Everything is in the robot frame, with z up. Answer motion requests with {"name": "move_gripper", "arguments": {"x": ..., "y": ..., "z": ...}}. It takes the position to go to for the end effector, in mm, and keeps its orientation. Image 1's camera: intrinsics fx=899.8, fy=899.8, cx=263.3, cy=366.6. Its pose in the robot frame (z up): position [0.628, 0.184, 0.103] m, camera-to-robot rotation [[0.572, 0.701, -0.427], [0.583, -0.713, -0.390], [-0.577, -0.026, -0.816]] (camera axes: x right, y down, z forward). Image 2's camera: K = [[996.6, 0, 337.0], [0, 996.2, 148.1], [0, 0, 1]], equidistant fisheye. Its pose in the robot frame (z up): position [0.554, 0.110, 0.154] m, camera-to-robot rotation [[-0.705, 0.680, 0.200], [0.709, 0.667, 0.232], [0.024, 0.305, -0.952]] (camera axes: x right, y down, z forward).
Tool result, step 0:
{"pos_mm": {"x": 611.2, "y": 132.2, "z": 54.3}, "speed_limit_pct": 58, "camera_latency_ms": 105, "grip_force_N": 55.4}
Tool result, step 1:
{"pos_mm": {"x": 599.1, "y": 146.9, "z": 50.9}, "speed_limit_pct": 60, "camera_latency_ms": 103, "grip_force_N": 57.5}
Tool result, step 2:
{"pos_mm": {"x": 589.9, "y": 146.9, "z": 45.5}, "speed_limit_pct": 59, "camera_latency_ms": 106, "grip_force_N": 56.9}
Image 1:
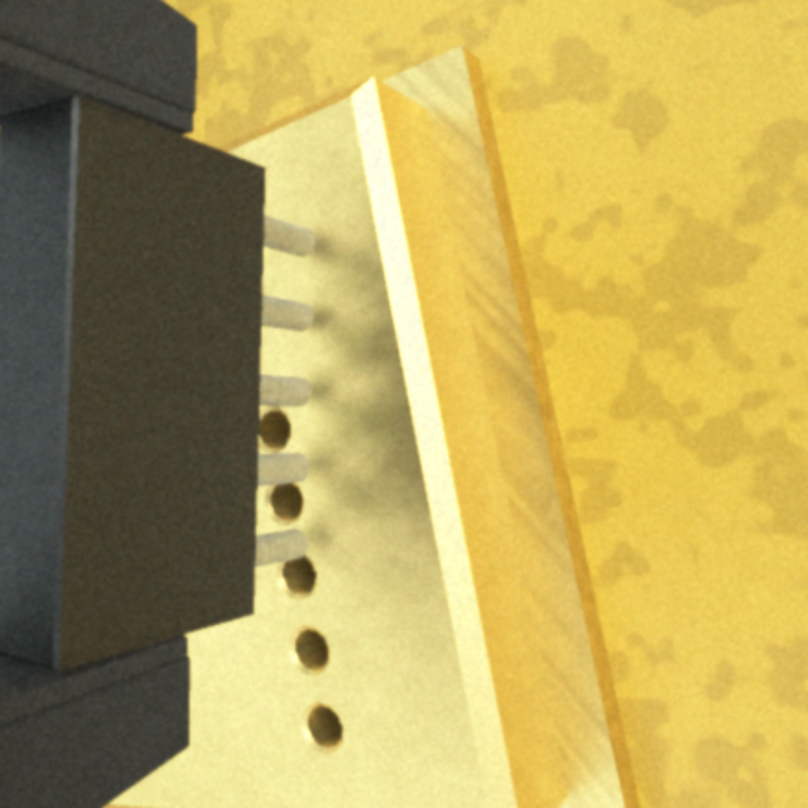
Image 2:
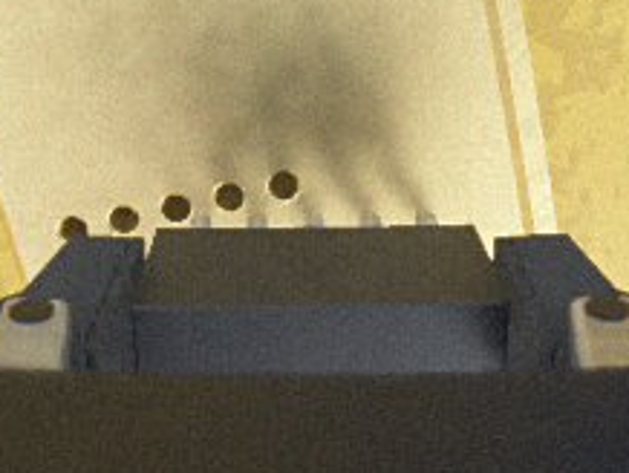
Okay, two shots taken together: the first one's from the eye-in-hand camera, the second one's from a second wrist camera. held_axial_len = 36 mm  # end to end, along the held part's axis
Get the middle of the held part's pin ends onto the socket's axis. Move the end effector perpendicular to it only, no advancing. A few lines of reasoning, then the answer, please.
Now at {"x": 589.9, "y": 146.9, "z": 45.5}
Move by {"x": 13.0, "y": -15.0, "z": 0.0}
x: 589.9 + 13.0 = 602.9
y: 146.9 - 15.0 = 131.9
z: 45.5 + 0.0 = 45.5
So: {"name": "move_gripper", "arguments": {"x": 602.9, "y": 131.9, "z": 45.5}}

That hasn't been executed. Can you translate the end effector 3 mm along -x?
{"name": "move_gripper", "arguments": {"x": 586.9, "y": 146.9, "z": 45.5}}
